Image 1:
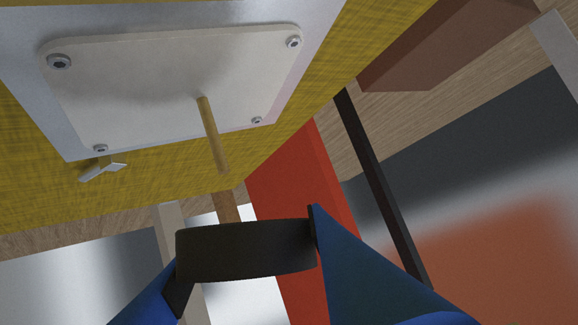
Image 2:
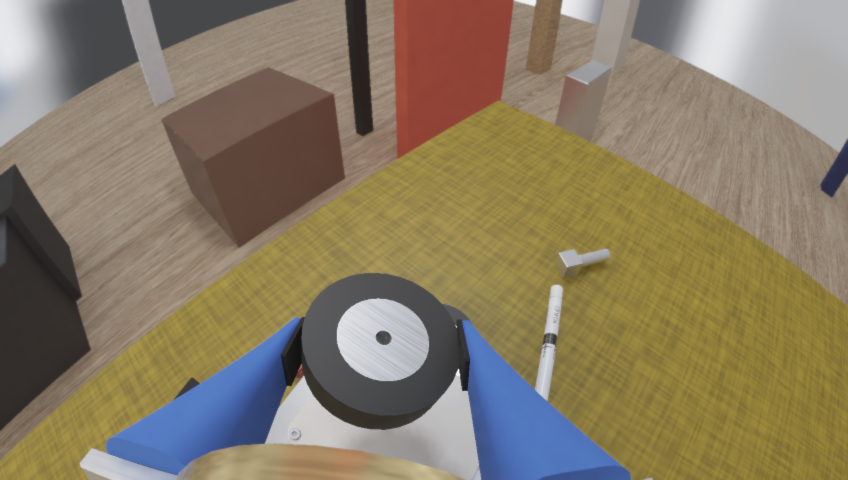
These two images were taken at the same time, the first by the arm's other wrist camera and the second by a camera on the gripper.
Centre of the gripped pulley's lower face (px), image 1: (245, 224)
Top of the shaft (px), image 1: (224, 172)
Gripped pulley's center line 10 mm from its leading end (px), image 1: (247, 252)
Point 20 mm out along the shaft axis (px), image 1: (239, 222)
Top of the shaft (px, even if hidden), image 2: (382, 388)
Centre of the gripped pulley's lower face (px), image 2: (374, 360)
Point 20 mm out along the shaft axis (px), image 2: (378, 367)
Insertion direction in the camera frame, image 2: [-0.02, 0.67, 0.74]
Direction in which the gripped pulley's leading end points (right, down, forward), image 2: [-0.26, 0.66, 0.71]
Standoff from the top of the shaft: 21 mm
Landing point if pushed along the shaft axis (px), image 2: (379, 383)
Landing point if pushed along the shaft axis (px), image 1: (229, 172)
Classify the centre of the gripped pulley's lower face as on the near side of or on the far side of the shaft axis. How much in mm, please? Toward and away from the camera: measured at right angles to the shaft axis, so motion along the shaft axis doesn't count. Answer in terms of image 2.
2 mm to the far side
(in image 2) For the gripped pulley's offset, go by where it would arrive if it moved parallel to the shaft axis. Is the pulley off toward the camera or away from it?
away
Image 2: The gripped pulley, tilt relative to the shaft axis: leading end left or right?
Left
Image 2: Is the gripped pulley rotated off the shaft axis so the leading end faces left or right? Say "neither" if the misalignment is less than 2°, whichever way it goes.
Left
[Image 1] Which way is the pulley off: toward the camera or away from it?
Away from the camera, 2 mm.
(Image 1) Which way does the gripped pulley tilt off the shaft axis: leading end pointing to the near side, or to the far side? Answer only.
Near side
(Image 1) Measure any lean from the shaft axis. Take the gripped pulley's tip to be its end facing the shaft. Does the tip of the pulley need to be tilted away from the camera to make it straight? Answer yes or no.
yes
